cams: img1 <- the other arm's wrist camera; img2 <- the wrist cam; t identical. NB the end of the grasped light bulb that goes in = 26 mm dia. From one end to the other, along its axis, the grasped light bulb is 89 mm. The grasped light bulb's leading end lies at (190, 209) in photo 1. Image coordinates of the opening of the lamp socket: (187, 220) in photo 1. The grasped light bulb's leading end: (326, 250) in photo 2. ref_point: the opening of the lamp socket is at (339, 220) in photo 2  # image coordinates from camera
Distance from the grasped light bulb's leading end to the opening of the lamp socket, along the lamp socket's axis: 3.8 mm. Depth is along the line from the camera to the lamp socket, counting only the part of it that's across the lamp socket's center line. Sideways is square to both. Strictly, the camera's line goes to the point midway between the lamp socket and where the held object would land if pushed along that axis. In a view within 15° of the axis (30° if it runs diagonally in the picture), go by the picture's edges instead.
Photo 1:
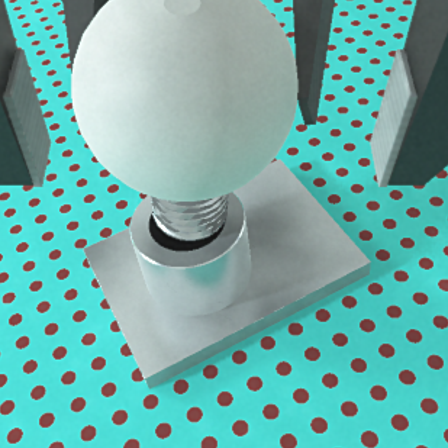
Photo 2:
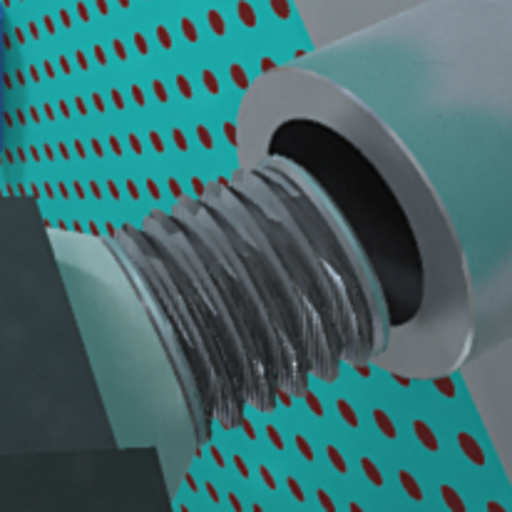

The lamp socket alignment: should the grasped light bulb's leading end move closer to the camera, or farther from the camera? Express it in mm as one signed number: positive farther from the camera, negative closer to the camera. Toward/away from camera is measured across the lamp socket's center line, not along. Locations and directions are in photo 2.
+0.1
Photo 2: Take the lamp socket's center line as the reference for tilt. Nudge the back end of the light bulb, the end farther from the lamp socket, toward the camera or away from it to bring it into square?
Toward the camera
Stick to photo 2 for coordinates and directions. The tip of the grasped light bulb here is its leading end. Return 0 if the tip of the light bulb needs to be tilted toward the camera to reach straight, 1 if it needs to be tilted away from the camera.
1
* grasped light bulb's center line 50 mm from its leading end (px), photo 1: (186, 114)
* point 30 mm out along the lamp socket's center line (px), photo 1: (172, 157)
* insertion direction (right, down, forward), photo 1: [0.12, 0.68, 0.72]
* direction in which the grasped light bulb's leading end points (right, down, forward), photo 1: [-0.01, 0.55, 0.83]
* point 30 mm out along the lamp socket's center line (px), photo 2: (140, 320)
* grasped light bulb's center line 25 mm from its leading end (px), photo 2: (146, 337)
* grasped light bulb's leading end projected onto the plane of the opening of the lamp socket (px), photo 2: (349, 237)
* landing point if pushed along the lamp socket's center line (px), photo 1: (192, 216)
